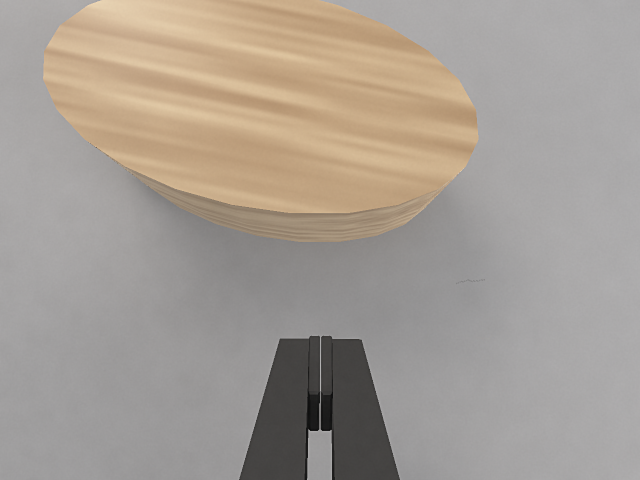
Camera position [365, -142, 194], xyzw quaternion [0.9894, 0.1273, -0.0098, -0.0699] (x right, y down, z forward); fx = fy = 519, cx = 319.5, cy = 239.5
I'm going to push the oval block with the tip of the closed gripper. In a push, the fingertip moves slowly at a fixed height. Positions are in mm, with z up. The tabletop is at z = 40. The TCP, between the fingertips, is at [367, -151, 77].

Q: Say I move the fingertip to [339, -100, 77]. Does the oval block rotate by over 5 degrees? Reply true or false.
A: false
